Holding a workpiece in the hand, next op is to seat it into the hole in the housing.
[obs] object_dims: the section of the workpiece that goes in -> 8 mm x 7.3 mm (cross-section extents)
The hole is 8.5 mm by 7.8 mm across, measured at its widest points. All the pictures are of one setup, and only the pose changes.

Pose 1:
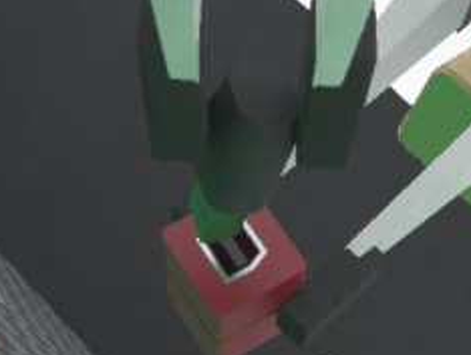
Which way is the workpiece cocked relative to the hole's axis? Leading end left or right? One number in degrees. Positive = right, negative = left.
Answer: -11

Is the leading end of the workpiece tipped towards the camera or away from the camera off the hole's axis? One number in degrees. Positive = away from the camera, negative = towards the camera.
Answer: -8

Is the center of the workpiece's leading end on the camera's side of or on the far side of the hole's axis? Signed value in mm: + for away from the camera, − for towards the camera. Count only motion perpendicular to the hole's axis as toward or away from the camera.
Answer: -1
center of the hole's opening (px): (233, 248)
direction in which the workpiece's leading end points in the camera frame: [-0.25, 0.44, 0.86]

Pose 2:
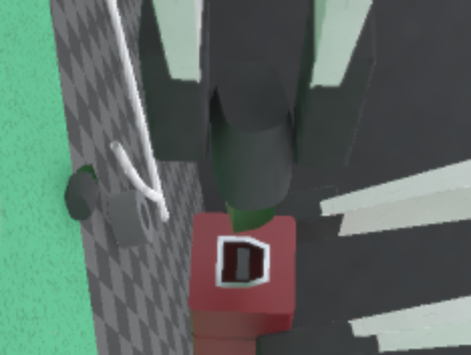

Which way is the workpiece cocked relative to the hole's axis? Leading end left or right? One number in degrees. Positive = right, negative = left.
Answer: 1

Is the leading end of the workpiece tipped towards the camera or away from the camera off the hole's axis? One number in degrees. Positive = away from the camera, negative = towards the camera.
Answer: 1

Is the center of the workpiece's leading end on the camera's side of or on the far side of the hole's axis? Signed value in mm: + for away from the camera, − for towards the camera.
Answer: 2
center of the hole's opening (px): (243, 262)
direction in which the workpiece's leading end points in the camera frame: [-0.01, 0.34, 0.94]

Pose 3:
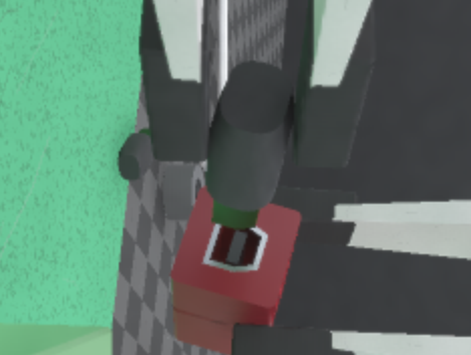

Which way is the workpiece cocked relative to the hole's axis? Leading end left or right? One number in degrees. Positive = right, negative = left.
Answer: -2

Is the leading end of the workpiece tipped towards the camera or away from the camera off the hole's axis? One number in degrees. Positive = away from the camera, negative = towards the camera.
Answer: 0

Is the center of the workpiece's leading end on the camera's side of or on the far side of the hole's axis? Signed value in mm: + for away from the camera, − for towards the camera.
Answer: 1
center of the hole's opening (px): (236, 245)
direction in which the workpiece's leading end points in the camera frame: [-0.09, 0.33, 0.94]

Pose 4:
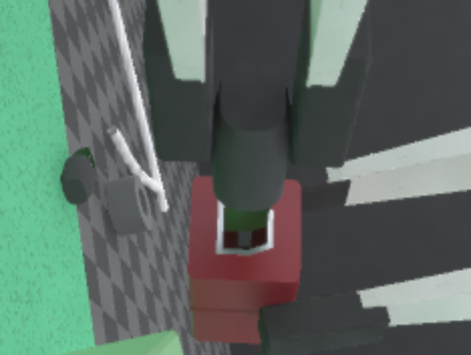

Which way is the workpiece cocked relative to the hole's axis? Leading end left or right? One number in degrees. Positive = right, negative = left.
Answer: 0

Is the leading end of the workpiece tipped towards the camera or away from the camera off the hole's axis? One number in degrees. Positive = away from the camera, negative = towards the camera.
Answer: 0

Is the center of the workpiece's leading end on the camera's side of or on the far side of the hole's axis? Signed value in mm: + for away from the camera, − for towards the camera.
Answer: 0
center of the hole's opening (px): (245, 228)
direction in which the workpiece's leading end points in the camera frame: [-0.03, 0.35, 0.94]

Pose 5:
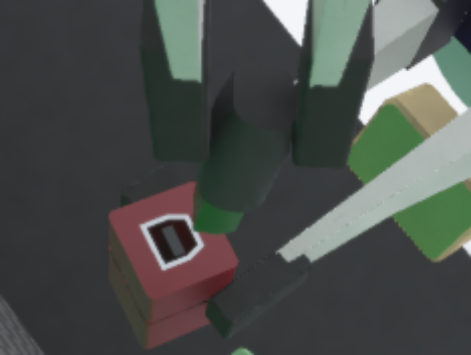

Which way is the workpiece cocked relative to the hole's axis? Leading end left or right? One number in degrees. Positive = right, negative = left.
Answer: -5

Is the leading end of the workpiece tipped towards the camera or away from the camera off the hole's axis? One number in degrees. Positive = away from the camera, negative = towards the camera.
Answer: -5

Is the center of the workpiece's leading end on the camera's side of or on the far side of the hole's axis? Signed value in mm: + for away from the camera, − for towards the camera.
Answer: -5
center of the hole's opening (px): (173, 238)
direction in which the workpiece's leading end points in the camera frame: [-0.26, 0.38, 0.89]

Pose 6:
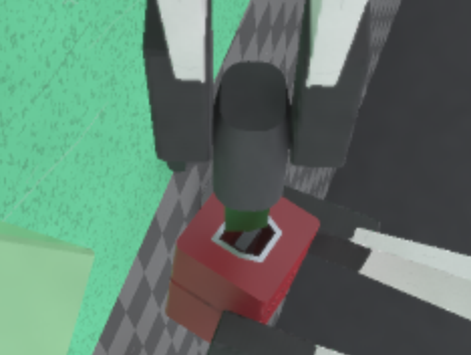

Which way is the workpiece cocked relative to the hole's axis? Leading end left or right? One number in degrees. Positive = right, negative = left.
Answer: 7

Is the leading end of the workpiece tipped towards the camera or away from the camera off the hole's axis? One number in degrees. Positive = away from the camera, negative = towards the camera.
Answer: 2

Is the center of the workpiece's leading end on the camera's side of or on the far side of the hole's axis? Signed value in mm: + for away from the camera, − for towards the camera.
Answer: -1
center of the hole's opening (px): (249, 233)
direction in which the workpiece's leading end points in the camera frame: [-0.03, 0.35, 0.94]

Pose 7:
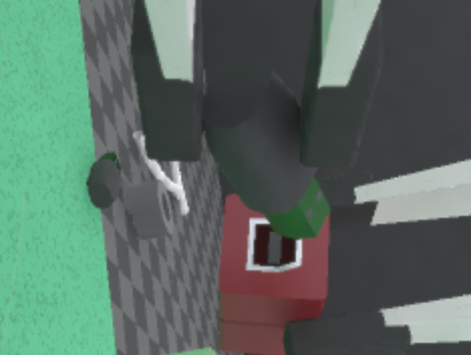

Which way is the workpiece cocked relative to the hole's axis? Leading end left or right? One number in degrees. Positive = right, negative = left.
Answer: 24

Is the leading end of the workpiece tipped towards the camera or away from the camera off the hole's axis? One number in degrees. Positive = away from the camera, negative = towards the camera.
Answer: -2

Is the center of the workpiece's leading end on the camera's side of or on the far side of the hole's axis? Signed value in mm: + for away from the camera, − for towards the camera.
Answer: -1
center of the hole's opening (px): (275, 245)
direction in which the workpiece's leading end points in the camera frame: [0.36, 0.43, 0.83]

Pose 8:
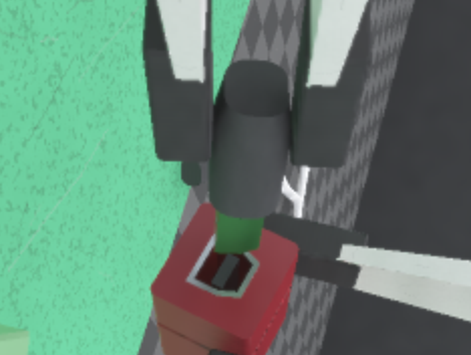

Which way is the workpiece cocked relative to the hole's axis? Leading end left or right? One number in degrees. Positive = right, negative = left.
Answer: -4

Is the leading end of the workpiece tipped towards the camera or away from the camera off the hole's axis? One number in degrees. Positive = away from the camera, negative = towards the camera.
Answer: -12

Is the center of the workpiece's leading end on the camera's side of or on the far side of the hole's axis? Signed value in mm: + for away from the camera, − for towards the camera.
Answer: 3
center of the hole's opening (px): (225, 268)
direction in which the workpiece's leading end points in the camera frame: [-0.10, 0.53, 0.84]
